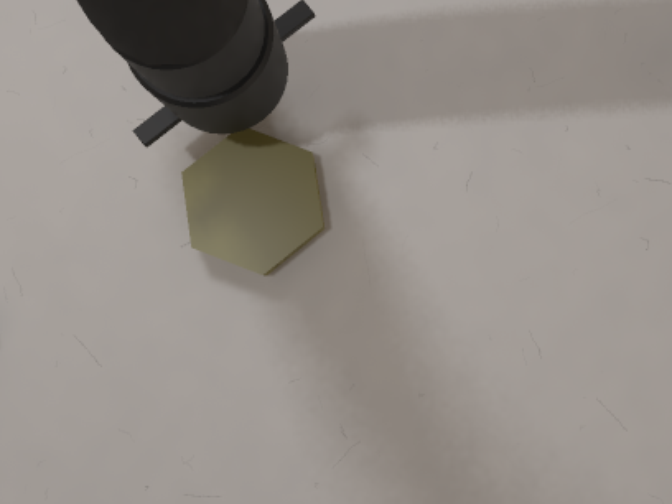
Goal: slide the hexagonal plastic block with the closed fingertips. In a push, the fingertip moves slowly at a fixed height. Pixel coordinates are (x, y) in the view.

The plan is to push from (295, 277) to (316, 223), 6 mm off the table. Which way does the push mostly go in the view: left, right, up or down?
up

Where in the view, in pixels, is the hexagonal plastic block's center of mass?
(254, 201)

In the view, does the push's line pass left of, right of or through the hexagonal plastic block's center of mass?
Right of it

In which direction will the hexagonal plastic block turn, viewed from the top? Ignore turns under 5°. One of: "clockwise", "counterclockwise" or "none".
counterclockwise
